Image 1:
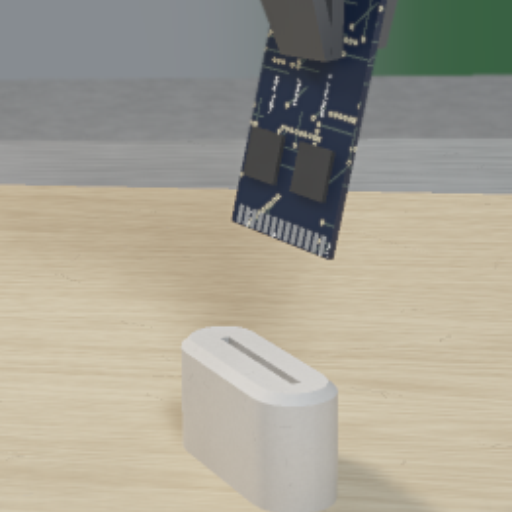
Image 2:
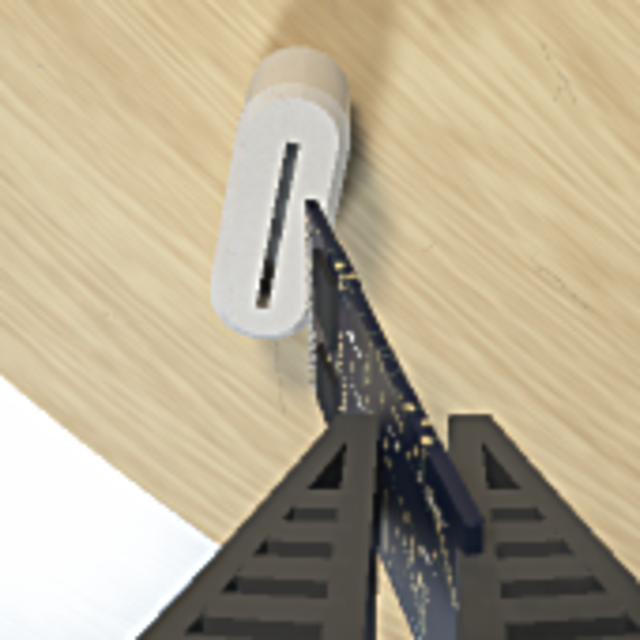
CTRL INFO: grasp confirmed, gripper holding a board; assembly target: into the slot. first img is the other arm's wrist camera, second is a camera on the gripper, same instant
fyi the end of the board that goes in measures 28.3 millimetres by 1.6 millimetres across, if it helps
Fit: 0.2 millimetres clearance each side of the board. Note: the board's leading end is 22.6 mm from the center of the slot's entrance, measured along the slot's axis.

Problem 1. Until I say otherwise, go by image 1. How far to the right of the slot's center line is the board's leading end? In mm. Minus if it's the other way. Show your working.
Tip at [280, 240], slot at [258, 359]
Gap along the axis ≈ 22.6 mm
Pushed straight in, it lands at [280, 352]
Its miss has a component of 21.9 px right
Scale that way ≈ 5.2 px/mm
Offset = 21.9 / 5.2 = 4.2 mm
Answer: +4.2
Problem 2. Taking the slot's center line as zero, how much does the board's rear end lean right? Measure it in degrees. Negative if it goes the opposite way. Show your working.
Tip at [280, 240]
30 mm back along its center line: [311, 86]
If it were straight, that would be at [280, 86]
The difference has a component of 31.7 px right
At about 5.34 px/mm, that's 31.7 / 5.34 = 5.9 mm
Its rear end leans asin(5.9 / 30) = 11° that way, so its tip points left
Answer: +11
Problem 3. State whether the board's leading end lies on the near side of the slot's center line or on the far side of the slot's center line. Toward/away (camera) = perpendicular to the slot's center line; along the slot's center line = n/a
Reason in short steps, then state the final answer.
Image 1: tip at [280, 240], slot at [258, 359]
Image 2: tip at [312, 293], slot at [276, 228]
Let g be the gap along the axis, d the offset away from image 1's camera, and s the offset to the right in image 1
s ≈ 4.2 mm
In image 1 it looks 22.7 mm out along the axis: 0.94 g + 0.34 d = 22.7
In image 2 it looks 8.1 mm out along the axis: 0.41 g - 0.78 d + 0.48 s = 8.1
Solving: g = 22.7 mm, d = 4.1 mm
Answer: far side
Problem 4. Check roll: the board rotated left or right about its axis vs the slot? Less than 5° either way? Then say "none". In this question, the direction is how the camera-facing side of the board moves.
right
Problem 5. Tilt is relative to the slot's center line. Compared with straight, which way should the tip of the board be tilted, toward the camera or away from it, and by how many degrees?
Away from the camera, 6°
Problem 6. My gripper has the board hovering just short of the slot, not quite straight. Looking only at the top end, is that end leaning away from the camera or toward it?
Away from the camera.
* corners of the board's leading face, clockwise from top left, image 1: [230, 221], [236, 221], [333, 260], [327, 259]
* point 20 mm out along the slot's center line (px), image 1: [258, 259]
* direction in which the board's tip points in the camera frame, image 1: [-0.18, 0.97, 0.13]
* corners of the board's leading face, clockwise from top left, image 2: [304, 199], [316, 198], [321, 378], [309, 379]
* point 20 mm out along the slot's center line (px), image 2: [268, 287]
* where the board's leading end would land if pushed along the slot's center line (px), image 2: [316, 225]
